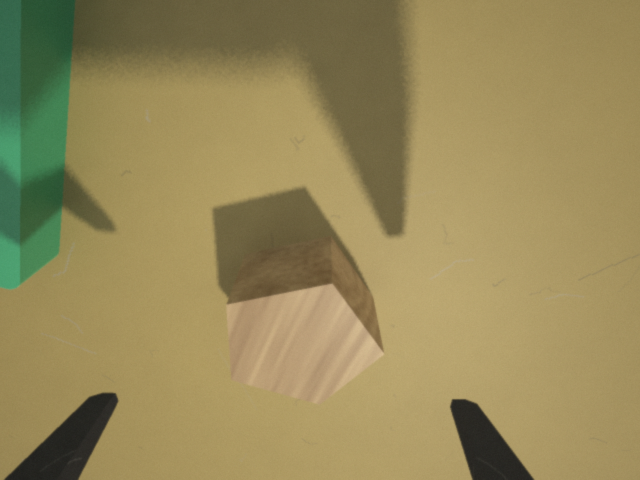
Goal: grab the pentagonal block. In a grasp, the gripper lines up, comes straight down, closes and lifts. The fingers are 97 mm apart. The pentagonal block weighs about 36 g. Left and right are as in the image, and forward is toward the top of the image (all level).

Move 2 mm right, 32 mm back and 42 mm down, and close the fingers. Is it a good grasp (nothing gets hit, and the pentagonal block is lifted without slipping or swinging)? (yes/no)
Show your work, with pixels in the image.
Open fingertips: (191, 363) and (413, 367)
Their height above the table: 7 mm
Way in: clear.
Between the pads: nothing. They close 4 mm to the side of it.
Answer: no
